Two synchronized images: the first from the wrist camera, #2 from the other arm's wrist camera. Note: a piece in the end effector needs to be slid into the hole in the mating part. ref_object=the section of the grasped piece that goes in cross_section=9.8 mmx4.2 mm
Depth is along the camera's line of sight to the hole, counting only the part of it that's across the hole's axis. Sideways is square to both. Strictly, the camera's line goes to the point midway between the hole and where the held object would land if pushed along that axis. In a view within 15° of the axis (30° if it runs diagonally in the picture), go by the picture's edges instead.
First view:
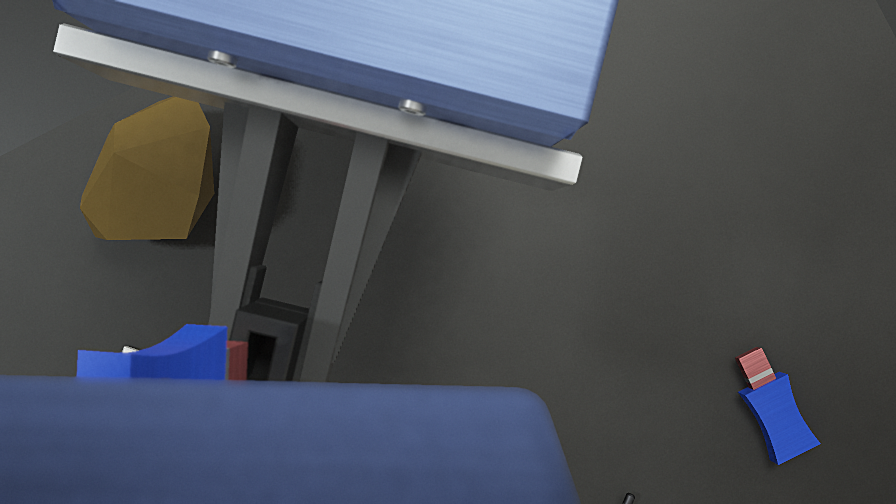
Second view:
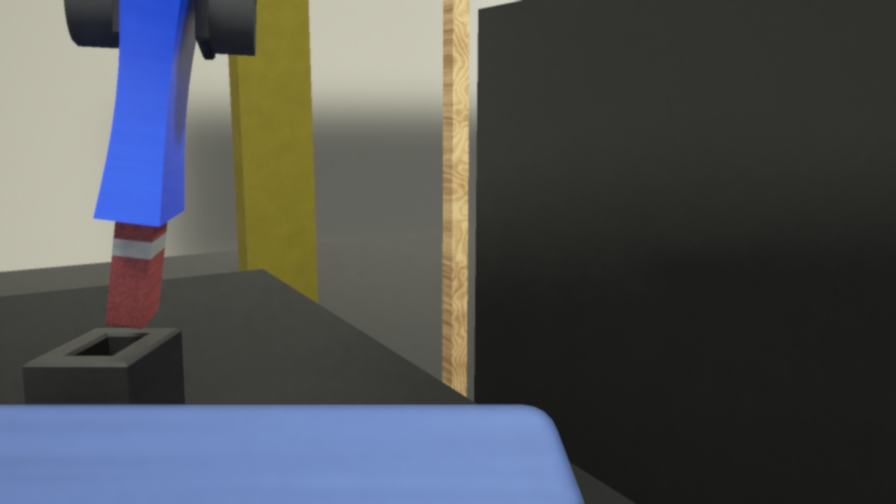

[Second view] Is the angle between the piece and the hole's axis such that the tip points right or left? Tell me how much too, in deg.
8° left
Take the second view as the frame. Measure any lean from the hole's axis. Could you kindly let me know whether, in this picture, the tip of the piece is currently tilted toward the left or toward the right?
The tip is tilted toward the left.
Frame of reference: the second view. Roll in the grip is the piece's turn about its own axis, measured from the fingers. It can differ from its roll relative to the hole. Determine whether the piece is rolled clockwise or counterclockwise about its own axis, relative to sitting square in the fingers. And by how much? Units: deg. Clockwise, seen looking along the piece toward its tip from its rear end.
1° clockwise
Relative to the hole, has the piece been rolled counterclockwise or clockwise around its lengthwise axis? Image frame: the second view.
counterclockwise
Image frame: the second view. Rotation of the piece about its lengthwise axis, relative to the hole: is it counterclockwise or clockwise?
counterclockwise
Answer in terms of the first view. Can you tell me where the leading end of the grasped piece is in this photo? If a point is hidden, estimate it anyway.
(236, 368)
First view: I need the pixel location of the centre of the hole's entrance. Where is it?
(256, 363)
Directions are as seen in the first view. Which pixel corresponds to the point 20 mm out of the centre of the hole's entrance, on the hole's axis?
(227, 387)
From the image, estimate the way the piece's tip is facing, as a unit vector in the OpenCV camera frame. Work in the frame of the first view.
[0.11, -0.01, 0.99]
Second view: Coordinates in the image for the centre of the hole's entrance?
(109, 343)
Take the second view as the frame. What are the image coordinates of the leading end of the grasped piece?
(133, 318)
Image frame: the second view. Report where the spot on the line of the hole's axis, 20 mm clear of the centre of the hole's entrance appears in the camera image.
(99, 180)
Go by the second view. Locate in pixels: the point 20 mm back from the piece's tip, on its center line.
(149, 156)
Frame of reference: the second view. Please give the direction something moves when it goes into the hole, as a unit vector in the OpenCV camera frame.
[0.00, 0.99, 0.13]
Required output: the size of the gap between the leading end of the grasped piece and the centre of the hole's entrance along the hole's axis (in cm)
0.3
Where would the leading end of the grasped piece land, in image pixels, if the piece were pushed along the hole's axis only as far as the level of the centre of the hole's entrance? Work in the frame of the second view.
(134, 341)
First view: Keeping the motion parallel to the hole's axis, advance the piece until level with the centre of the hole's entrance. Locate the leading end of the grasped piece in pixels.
(240, 364)
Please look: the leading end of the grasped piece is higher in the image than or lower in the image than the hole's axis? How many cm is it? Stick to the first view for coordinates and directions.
0.0 cm
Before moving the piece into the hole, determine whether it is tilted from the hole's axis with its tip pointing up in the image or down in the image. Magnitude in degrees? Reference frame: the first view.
2° down
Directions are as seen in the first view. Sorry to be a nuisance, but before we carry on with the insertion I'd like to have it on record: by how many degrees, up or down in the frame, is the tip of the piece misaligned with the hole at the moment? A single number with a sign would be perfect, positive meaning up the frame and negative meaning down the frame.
-2°
